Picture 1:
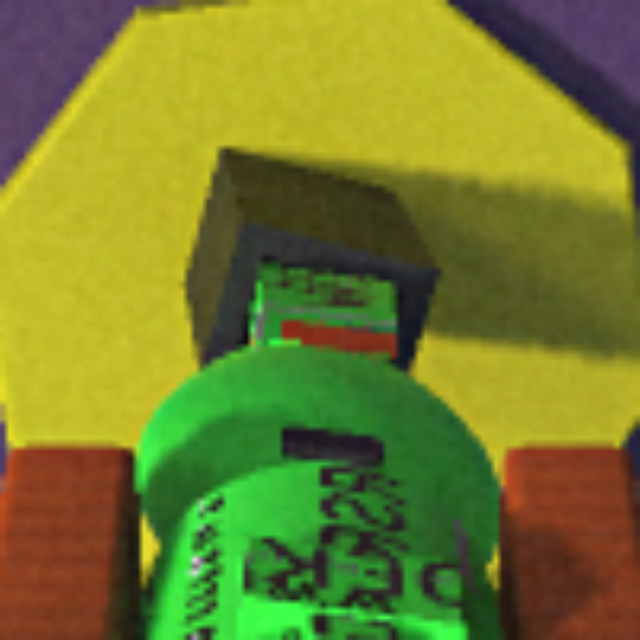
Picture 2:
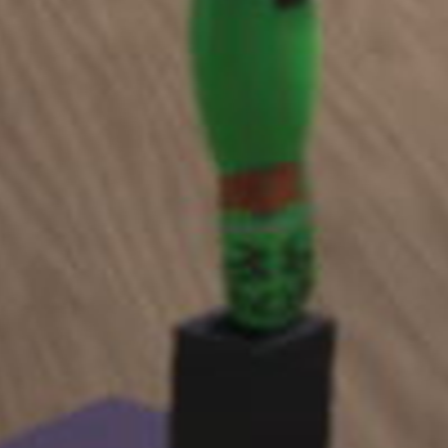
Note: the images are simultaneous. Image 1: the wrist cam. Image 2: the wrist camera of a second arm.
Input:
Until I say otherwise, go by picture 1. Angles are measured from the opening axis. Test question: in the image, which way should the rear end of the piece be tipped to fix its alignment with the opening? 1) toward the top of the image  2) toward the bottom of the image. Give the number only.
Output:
1
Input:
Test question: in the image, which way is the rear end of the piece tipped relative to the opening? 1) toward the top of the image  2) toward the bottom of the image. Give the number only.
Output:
2
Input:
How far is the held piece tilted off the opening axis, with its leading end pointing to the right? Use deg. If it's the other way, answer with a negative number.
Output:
4.7
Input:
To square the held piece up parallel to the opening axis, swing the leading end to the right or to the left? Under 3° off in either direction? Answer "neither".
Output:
left
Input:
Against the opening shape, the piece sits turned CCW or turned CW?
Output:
CCW
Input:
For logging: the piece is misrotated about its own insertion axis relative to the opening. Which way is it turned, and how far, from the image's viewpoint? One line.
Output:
counterclockwise 7.0 degrees
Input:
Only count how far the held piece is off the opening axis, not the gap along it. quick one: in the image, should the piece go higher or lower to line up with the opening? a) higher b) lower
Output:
b
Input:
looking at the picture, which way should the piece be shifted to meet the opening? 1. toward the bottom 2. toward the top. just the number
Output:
1
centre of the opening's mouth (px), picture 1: (319, 324)
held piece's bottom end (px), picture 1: (319, 298)
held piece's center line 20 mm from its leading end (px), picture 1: (319, 435)
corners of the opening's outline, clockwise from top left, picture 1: (263, 257), (403, 292), (375, 390), (236, 356)
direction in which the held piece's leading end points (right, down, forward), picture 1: [0.00, -0.45, 0.89]
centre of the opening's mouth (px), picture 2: (255, 322)
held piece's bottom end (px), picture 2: (272, 319)
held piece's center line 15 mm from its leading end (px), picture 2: (262, 159)
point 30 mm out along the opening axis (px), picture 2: (269, 10)
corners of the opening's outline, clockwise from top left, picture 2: (200, 325), (256, 302), (309, 319), (253, 343)
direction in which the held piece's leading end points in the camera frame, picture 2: [0.06, 1.00, 0.03]
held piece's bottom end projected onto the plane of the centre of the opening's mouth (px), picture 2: (272, 325)
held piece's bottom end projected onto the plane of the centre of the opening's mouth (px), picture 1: (319, 296)
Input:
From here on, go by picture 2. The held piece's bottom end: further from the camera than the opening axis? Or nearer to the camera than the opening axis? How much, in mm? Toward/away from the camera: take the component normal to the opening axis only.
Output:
0.6 mm nearer
